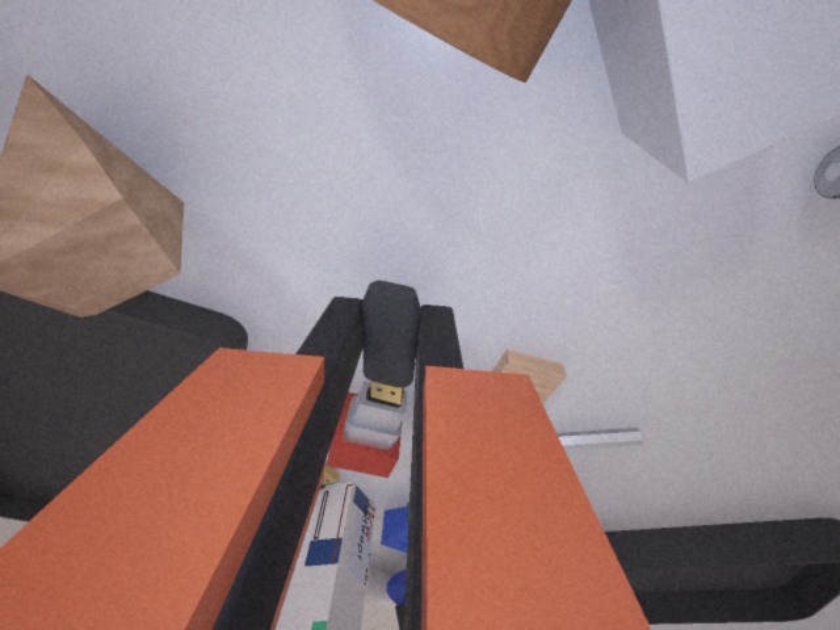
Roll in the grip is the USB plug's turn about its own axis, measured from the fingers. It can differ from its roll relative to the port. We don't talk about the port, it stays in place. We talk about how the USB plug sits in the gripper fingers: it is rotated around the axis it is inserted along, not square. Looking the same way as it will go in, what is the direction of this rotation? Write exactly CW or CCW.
CW
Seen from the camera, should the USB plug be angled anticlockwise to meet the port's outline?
Yes
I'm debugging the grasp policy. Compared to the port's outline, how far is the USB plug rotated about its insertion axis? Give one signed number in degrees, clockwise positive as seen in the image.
11.9°
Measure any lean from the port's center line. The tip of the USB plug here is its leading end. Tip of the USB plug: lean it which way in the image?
Left
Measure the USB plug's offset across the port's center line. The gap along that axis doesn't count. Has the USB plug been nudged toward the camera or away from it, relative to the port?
Toward it
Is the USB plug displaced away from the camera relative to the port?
No
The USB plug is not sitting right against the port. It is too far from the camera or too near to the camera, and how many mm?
Too near to the camera, by 6.0 mm.
